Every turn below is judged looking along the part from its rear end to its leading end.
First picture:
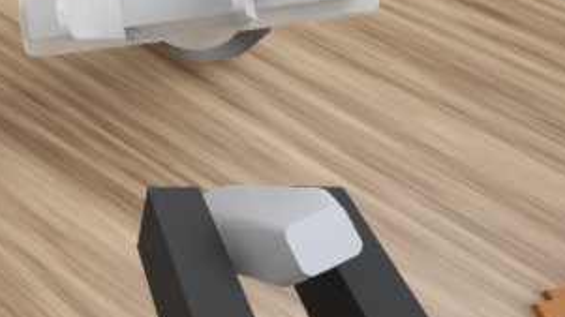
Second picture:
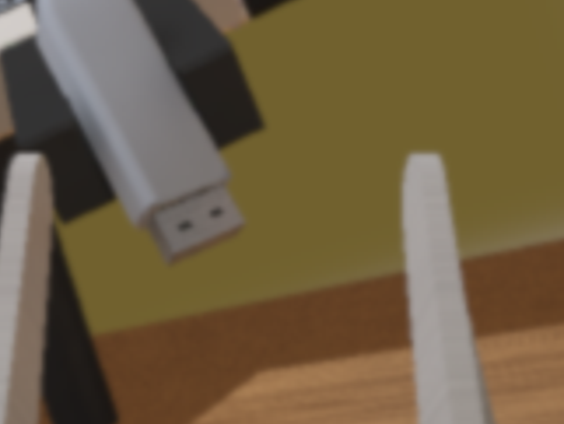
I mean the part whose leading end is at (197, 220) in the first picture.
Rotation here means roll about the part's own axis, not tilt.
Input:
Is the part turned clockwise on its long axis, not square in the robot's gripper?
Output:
no

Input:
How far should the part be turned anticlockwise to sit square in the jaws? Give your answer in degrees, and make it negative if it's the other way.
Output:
-22
